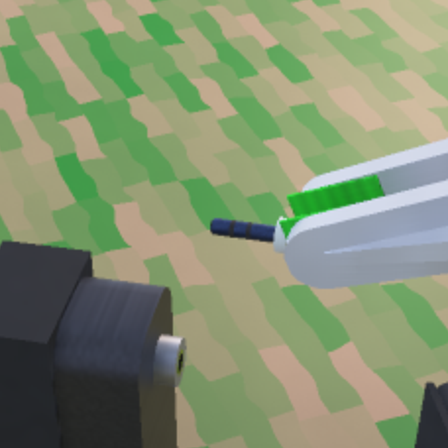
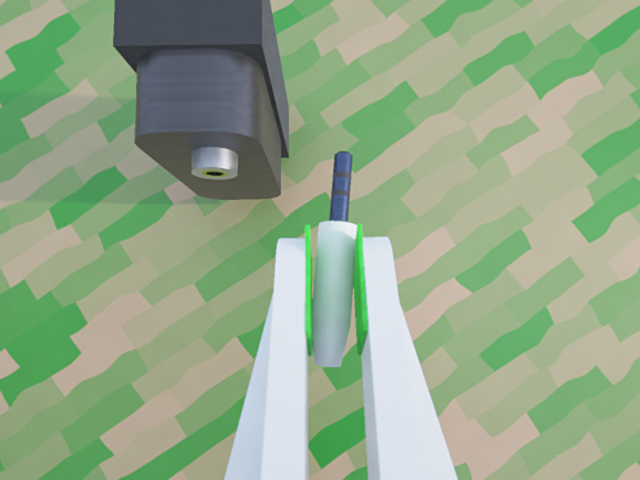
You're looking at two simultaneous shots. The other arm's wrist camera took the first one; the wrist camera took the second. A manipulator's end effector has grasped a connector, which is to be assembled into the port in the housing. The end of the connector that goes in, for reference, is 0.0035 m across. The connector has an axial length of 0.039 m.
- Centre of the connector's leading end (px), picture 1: [211, 225]
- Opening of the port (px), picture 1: [180, 362]
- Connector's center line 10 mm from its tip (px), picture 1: [259, 232]
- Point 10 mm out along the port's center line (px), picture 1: [230, 369]
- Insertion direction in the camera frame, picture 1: [-0.95, -0.14, 0.27]
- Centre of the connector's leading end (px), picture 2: [343, 153]
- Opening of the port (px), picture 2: [214, 173]
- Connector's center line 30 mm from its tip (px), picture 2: [331, 313]
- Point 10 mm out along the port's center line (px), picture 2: [214, 218]
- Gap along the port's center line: 0.3 mm
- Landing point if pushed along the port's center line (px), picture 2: [343, 151]
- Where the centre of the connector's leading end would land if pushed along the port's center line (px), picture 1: [210, 225]
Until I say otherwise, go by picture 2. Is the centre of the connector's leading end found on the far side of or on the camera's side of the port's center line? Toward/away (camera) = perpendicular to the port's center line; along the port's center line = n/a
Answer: Camera's side
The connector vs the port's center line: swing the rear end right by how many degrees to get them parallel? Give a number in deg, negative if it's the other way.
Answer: 5.9
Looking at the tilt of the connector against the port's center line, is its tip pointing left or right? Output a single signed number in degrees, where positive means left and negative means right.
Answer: -5.9
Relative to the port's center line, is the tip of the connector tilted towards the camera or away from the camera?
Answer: Away
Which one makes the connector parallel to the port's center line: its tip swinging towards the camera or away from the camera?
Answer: Towards
